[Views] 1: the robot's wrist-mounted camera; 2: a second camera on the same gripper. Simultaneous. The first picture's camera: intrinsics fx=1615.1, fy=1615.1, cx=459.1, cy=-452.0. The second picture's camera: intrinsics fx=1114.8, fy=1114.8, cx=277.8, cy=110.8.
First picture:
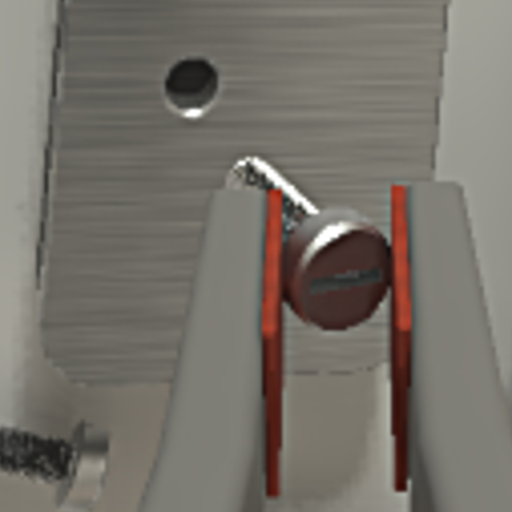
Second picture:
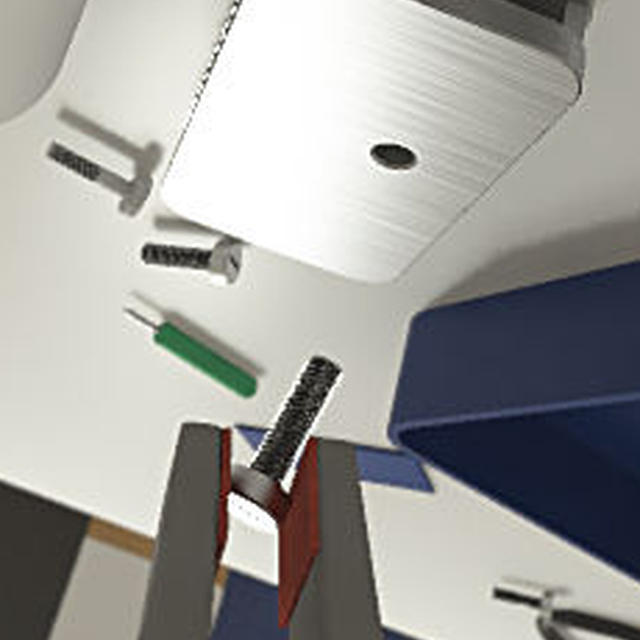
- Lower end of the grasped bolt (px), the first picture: [247, 182]
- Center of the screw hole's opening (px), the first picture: [192, 85]
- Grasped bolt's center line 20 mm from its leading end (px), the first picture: [335, 269]
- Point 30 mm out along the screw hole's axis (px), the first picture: [226, 194]
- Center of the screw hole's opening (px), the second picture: [393, 156]
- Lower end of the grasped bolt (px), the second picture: [326, 364]
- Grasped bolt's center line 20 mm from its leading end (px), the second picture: [254, 496]
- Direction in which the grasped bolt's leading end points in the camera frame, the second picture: [0.48, -0.71, 0.52]
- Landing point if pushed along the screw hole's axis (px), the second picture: [379, 161]
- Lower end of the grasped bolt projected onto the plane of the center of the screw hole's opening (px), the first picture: [206, 63]
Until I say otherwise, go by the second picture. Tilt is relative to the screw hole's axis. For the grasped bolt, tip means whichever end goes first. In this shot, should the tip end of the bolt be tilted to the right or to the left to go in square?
It should be tilted to the left.
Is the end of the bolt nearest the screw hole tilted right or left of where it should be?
right
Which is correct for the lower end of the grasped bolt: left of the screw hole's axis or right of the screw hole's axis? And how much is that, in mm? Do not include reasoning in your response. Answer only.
Left, 1.9 mm
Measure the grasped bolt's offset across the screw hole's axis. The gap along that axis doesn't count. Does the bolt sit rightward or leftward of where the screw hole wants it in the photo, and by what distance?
Leftward, 1.9 mm
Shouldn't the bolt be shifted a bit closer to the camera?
Yes
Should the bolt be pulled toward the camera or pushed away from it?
pulled
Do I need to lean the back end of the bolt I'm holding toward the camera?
No.
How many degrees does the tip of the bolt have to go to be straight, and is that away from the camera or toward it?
1.9°, toward the camera
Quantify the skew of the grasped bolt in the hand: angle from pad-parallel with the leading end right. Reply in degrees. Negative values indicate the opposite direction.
25.0
